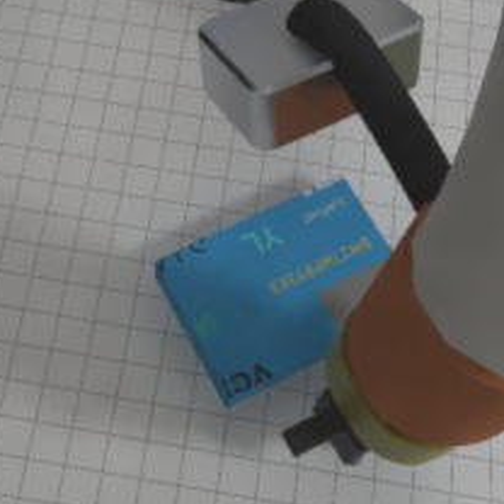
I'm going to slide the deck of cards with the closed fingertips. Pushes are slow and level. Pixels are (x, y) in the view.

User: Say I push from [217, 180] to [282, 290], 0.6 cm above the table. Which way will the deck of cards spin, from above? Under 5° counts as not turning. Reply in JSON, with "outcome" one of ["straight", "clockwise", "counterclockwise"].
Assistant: {"outcome": "straight"}

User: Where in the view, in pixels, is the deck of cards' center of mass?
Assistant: [285, 287]

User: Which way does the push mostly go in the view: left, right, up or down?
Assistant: down
